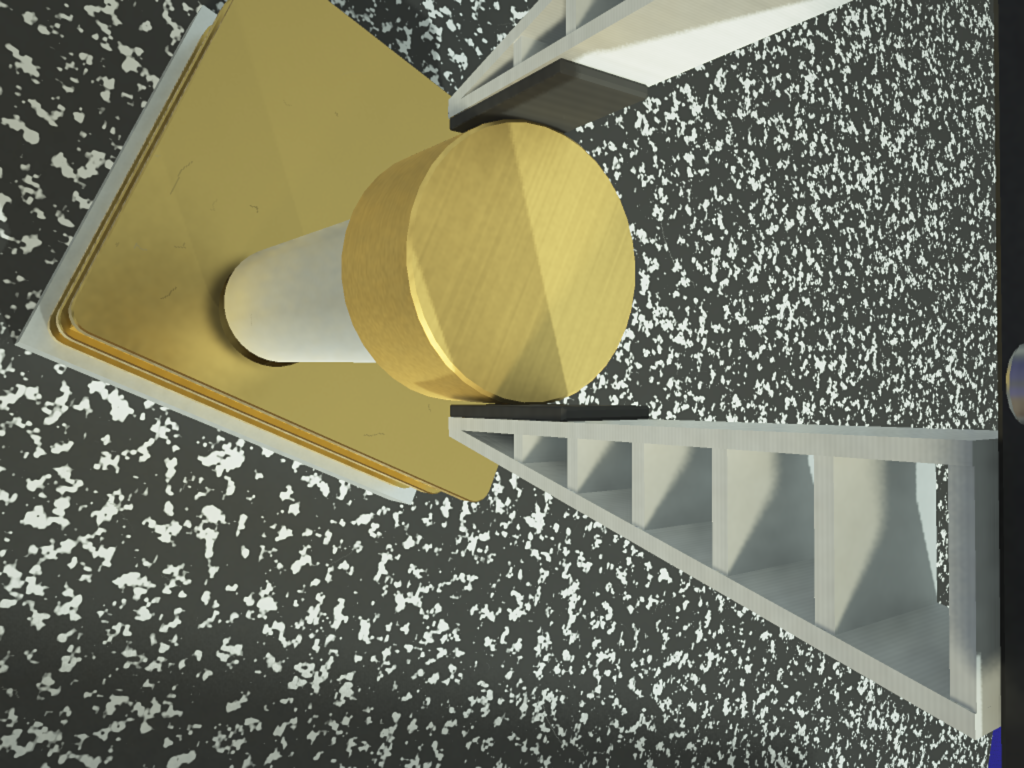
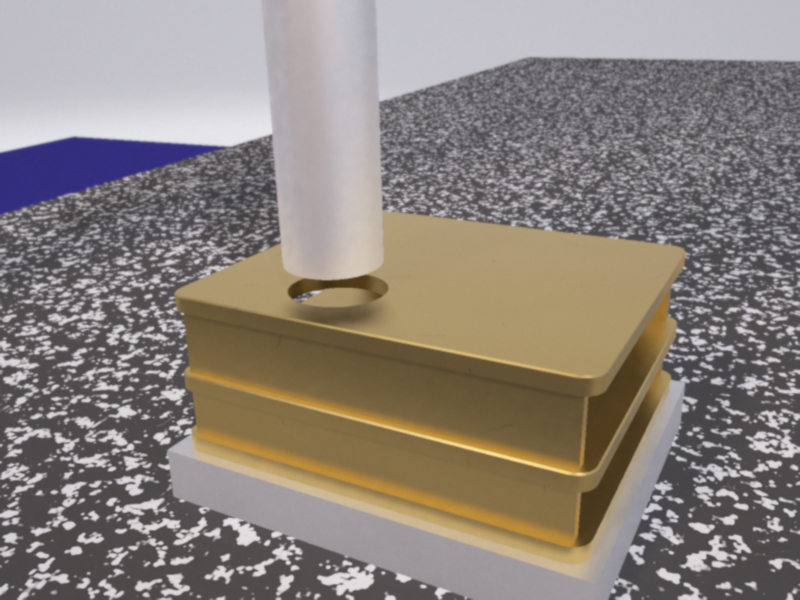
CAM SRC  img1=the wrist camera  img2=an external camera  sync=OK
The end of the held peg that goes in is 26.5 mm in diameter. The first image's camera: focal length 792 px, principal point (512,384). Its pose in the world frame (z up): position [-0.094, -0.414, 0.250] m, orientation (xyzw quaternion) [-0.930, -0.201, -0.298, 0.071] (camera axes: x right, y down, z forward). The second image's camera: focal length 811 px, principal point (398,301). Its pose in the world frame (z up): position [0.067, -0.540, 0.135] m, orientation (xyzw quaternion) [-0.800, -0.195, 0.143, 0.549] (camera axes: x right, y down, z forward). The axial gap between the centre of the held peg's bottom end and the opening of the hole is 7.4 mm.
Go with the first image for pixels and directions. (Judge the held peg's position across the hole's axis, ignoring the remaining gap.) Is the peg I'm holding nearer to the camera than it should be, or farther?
It's nearer than it should be.

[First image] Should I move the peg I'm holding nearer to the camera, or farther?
I should move it farther.

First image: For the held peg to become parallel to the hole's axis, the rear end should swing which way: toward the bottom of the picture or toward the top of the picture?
Up

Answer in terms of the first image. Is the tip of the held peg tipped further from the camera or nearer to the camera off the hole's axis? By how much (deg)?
0.8° further

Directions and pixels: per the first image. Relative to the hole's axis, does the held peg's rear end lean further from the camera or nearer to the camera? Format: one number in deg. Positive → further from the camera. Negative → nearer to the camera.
-0.8

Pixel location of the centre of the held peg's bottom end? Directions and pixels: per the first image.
(282,305)

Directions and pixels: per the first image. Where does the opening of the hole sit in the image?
(275,311)

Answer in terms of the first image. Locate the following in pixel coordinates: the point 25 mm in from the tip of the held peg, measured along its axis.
(324,298)

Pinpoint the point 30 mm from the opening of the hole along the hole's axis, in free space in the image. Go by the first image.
(324,298)

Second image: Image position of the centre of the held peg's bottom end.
(333,261)

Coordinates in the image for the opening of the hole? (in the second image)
(338,288)

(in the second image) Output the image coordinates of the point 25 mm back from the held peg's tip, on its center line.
(328,167)

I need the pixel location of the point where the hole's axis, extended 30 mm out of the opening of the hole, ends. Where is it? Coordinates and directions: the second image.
(333,177)

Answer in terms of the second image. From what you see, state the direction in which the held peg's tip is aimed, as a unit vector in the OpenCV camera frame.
[0.02, 0.92, 0.39]

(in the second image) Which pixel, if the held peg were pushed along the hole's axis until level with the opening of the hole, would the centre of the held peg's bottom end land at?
(334,287)

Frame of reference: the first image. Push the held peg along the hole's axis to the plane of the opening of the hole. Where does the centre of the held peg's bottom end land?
(271,308)
